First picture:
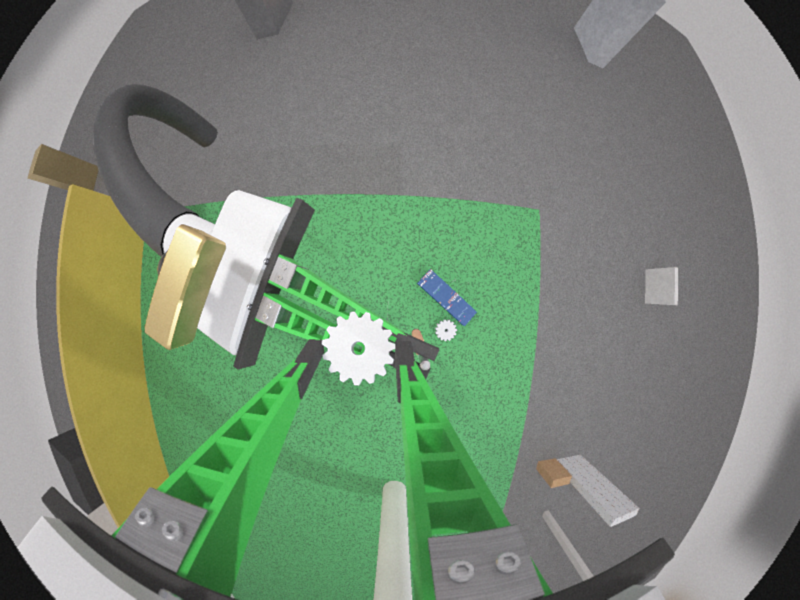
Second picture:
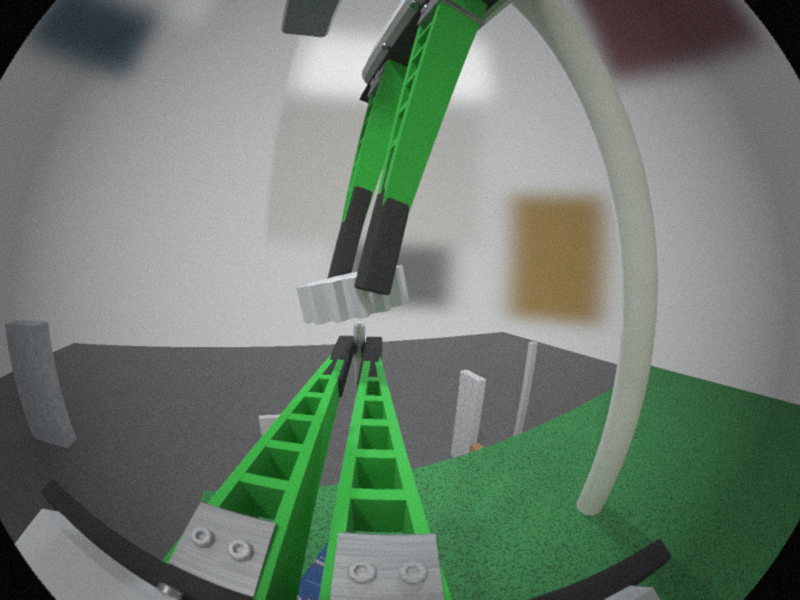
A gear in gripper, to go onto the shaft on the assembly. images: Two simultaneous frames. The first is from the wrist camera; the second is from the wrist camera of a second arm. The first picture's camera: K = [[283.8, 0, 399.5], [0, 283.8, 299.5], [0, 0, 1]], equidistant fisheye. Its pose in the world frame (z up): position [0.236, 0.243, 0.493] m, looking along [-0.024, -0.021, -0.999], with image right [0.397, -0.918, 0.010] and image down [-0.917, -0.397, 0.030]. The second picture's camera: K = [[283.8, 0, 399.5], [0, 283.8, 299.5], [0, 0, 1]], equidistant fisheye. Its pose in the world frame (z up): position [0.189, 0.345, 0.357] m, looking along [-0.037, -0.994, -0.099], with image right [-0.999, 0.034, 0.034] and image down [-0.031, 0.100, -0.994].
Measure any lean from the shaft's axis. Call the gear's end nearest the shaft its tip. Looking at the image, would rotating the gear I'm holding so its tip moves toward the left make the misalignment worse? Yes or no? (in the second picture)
No

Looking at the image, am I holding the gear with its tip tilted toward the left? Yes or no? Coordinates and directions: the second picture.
No

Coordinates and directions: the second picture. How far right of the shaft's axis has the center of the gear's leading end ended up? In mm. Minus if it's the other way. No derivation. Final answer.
-1.4

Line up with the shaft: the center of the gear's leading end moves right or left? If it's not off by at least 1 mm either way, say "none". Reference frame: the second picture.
right

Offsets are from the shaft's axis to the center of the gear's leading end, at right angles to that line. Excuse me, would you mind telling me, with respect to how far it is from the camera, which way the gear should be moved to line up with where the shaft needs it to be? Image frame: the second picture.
Farther from the camera

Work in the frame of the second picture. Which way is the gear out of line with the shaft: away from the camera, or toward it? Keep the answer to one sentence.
It is out of line toward the camera.
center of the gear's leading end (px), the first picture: [360, 348]
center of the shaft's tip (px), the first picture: [425, 365]
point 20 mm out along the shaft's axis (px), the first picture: [428, 375]
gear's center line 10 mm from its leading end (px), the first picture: [358, 348]
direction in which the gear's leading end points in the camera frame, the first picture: [-0.05, 0.19, 0.98]
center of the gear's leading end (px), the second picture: [355, 309]
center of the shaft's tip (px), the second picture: [359, 322]
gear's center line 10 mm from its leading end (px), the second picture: [349, 280]
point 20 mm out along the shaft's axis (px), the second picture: [359, 281]
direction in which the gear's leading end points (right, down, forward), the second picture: [0.18, 0.97, 0.16]
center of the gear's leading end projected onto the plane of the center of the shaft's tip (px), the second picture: [355, 345]
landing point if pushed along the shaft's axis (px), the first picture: [363, 344]
